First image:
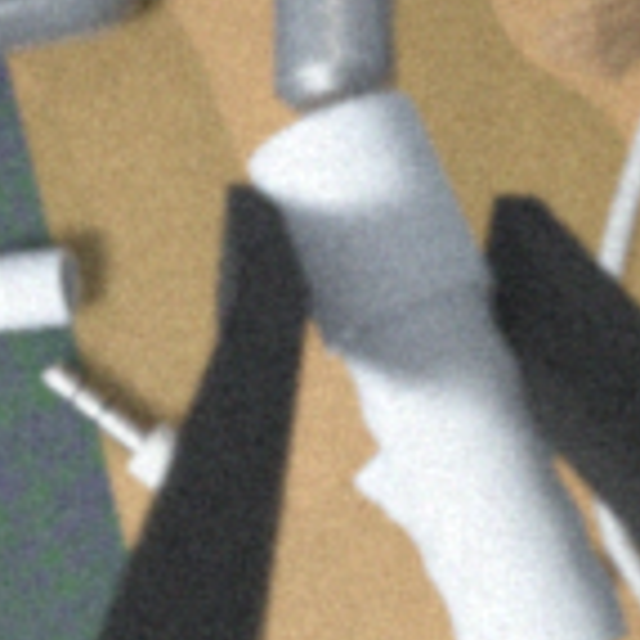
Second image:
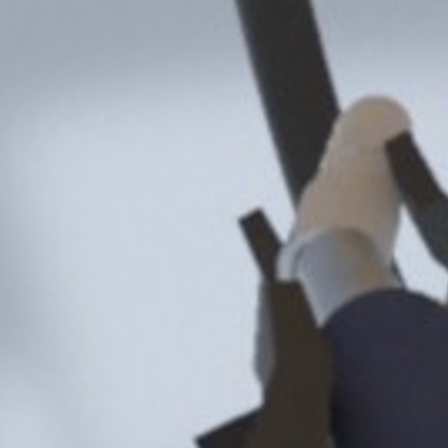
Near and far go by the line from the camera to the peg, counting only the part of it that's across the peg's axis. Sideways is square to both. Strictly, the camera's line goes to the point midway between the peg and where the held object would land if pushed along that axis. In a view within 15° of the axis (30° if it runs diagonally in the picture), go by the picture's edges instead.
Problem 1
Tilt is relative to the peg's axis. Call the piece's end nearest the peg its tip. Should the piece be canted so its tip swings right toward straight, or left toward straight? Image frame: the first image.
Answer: Right
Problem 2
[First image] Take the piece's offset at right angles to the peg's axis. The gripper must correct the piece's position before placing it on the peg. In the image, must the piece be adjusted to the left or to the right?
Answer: To the right
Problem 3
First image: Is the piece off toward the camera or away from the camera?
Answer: toward the camera
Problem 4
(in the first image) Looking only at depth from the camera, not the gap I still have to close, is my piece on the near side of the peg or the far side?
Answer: It's on the near side.
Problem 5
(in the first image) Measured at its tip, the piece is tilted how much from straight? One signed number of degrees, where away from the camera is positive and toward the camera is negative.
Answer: -6°
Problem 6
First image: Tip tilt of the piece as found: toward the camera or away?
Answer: As found, the tip is tilted 6° toward the camera.
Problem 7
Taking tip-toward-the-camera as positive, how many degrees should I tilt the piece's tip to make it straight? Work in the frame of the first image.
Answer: -6 degrees
